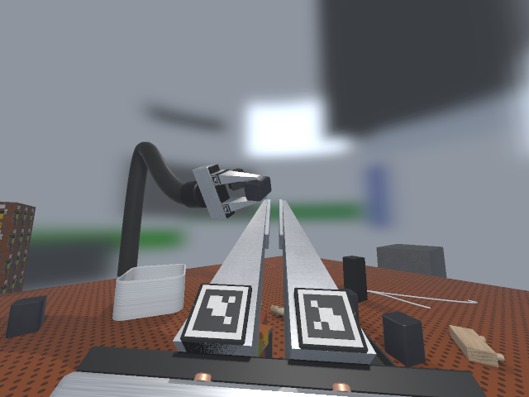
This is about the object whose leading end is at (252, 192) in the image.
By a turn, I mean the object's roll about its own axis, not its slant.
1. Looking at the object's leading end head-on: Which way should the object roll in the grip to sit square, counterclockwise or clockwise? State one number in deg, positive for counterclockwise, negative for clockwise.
10

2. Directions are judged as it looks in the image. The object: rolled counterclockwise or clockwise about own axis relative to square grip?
clockwise
